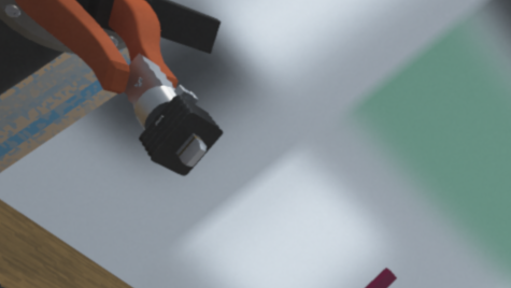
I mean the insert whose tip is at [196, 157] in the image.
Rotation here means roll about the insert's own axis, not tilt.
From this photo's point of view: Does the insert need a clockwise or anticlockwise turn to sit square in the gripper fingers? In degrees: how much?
anticlockwise, 20 degrees
